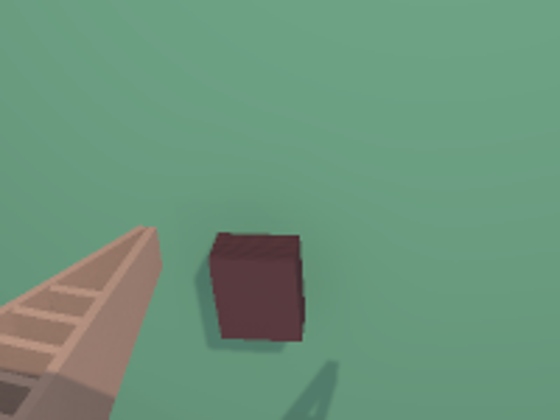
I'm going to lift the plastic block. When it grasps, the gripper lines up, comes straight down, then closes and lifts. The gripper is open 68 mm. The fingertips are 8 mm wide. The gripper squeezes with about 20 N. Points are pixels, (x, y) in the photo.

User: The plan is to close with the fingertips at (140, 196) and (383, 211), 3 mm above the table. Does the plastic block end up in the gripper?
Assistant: No.
